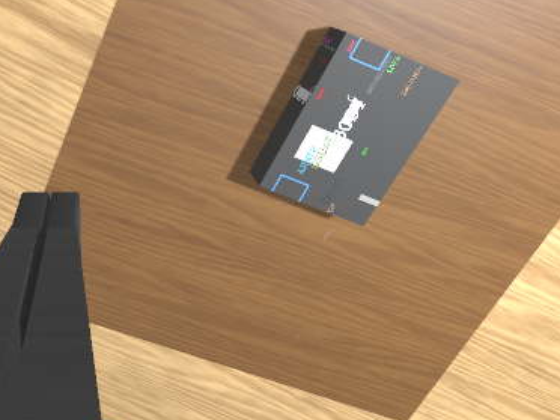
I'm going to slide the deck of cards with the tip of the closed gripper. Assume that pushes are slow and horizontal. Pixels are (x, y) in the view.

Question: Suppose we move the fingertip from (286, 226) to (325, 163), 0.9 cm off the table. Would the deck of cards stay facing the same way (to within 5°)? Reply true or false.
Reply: true
